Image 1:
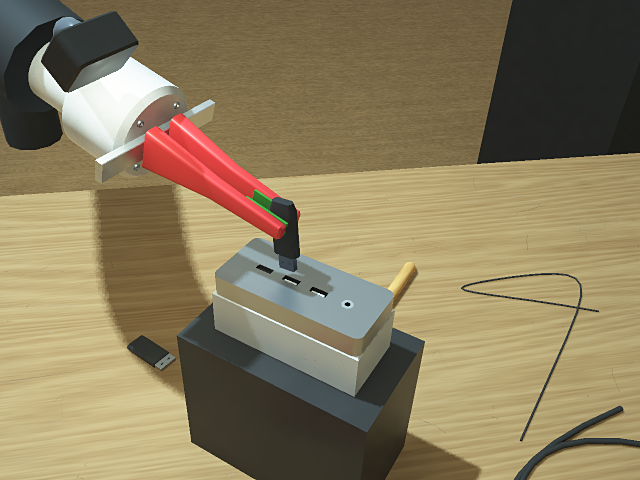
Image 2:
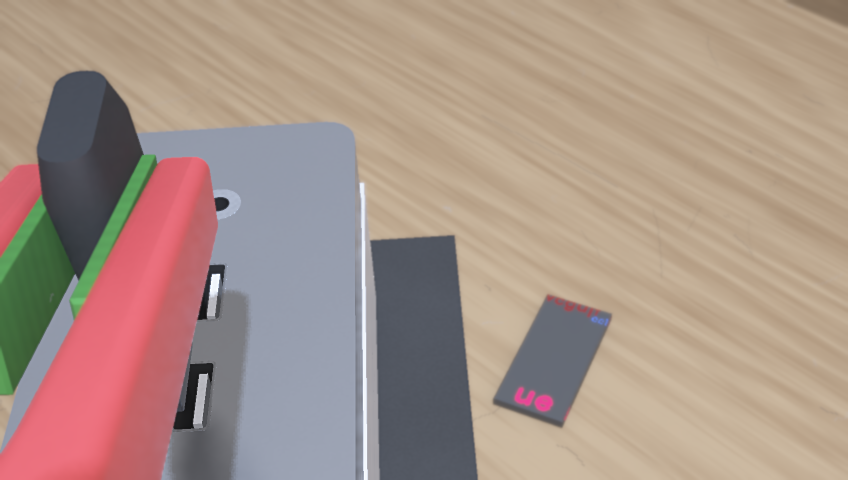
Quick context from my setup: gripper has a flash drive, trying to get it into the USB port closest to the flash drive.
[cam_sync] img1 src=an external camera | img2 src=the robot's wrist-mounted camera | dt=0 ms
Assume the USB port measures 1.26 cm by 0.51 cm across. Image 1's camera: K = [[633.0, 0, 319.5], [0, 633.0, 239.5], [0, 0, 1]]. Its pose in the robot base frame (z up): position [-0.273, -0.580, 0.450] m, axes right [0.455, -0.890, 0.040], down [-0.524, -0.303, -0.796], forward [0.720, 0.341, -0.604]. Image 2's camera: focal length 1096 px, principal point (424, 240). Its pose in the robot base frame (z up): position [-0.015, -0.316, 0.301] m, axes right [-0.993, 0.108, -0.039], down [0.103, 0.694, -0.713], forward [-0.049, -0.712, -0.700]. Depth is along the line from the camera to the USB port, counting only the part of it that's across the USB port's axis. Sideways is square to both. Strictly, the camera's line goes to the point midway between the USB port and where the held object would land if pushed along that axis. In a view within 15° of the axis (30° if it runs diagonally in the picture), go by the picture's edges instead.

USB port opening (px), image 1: (291, 280)
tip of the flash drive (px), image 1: (288, 268)
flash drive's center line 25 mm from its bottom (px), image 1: (285, 237)
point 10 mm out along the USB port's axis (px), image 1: (291, 269)
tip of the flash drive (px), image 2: (173, 377)
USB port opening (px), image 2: (193, 395)
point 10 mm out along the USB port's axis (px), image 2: (181, 354)
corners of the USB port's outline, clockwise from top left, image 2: (181, 364), (213, 362), (206, 427), (172, 430)
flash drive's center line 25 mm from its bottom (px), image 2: (132, 271)
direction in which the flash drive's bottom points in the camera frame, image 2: [0.04, 0.64, 0.77]
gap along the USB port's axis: 8.5 mm
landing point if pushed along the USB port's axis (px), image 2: (184, 412)
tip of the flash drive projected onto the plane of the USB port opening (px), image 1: (288, 277)

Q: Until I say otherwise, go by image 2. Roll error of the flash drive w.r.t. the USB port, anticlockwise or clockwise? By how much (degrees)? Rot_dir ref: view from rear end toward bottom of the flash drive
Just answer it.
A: clockwise, 1°

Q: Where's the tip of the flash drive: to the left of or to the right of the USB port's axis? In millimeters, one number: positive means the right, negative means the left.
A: -2.0

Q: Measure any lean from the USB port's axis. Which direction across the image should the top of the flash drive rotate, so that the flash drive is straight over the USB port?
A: Right

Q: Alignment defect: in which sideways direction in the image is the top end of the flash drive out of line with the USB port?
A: Left

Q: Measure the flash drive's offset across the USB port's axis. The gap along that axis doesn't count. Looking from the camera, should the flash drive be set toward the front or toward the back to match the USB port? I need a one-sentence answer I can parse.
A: It should be set toward the back.

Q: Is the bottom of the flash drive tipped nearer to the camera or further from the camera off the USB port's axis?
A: further

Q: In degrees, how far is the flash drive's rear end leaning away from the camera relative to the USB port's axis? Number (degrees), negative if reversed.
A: -5

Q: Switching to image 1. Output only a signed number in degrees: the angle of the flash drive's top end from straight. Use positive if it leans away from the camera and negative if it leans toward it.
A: 3

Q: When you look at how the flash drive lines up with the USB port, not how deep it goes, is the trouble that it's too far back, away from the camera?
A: Yes

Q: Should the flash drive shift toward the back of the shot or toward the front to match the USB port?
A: Toward the front
